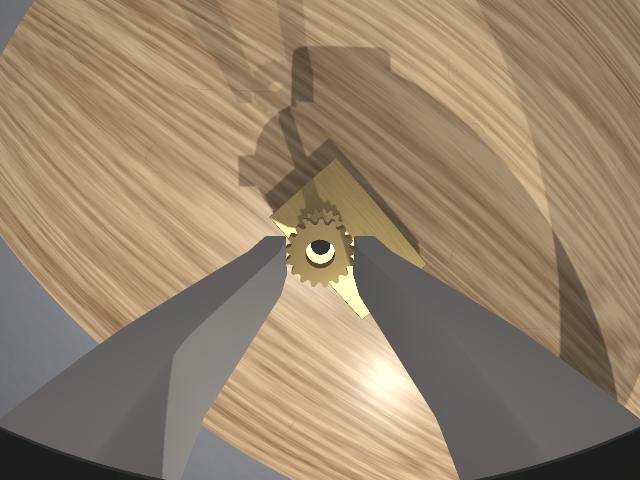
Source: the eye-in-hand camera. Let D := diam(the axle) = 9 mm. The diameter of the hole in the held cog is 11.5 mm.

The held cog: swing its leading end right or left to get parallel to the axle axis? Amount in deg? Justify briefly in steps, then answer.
Leading end at x=320, y=249
10 mm back along its center line: x=320, y=256
If it were straight, that would be at x=319, y=254
The difference has a component of 0.5 px right
At about 2.64 px/mm, that's 0.5 / 2.64 = 0.2 mm
Its back end leans asin(0.2 / 10) = 1° that way, so its leading end points left
Final answer: 1° right
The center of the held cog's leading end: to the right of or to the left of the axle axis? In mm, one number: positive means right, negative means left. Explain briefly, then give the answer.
Leading end at x=320, y=249, axle at x=320, y=245
Gap along the axis ≈ 16.7 mm
Pushed straight on, it lands at x=321, y=243
Its miss has a component of 0.5 px right
Scale that way ≈ 2.21 px/mm
Offset = 0.5 / 2.21 = 0.2 mm
Final answer: 0.2
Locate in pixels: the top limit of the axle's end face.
x=320, y=235
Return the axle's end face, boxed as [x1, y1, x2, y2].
[310, 235, 330, 254]
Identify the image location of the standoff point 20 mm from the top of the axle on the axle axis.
x=319, y=252
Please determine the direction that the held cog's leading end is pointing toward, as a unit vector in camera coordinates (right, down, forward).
[0.00, -0.21, 0.98]
